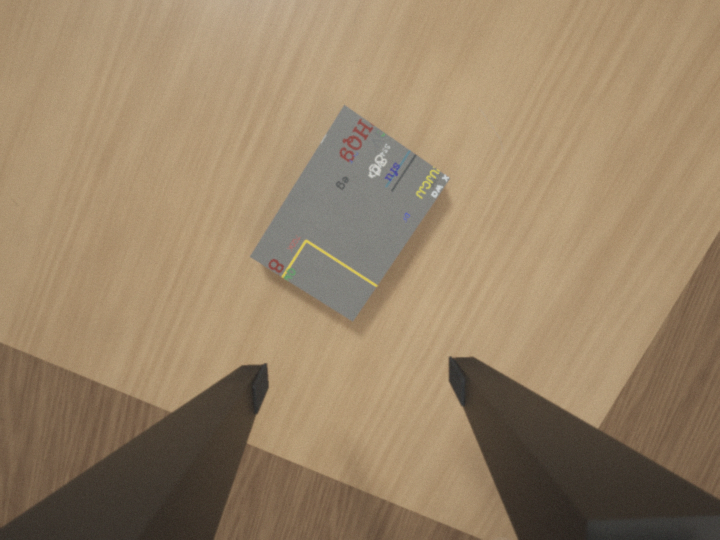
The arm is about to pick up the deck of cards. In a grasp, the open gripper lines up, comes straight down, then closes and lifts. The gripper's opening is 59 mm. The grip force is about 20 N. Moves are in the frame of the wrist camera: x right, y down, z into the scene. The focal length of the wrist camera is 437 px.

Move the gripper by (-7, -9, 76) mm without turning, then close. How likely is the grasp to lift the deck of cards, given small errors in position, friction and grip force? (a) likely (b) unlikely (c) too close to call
b
